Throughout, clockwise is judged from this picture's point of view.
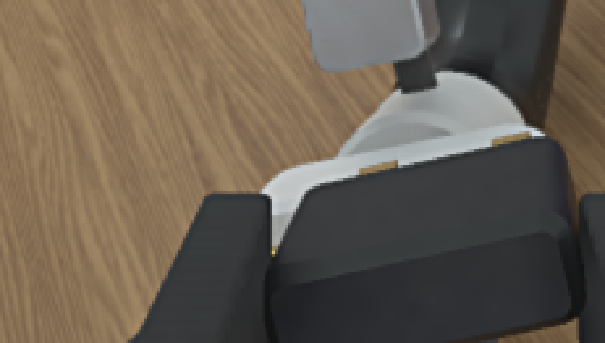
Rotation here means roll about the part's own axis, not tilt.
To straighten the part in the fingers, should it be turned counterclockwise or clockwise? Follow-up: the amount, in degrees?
14 degrees clockwise
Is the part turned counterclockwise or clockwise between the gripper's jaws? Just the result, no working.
Counterclockwise
